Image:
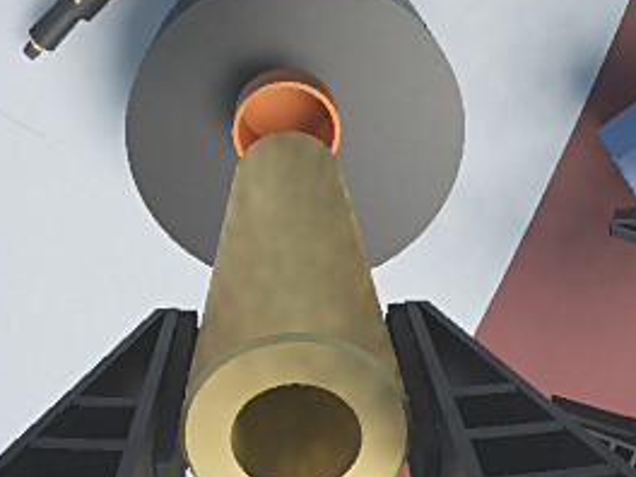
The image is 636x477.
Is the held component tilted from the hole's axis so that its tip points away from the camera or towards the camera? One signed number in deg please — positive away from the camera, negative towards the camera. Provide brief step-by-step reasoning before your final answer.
If it were straight, the held component would be seen about 26° from end-on
It's seen about 15° from end-on
Its rear end leans 26 - 15 = 11° towards the camera, so its tip points away from the camera
Final answer: 11

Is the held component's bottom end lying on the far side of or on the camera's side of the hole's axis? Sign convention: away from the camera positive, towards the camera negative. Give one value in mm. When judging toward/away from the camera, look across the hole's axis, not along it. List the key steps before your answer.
Tip at (288, 184), hole at (286, 132)
Gap along the axis ≈ 44.8 mm
Pushed straight in, it lands at (286, 111)
Its miss has a component of 21.7 px towards the camera
Scale that way ≈ 3.45 px/mm
Offset = 21.7 / 3.45 = 6.3 mm
Final answer: -6.3

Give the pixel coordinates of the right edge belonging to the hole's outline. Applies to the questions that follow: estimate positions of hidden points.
(335, 131)

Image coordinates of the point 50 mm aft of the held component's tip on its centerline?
(290, 263)

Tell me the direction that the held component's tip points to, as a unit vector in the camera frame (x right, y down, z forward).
[-0.03, -0.17, 0.98]

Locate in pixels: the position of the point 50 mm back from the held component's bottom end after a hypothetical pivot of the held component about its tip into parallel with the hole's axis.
(292, 317)

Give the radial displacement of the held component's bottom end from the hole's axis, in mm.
6.3 mm
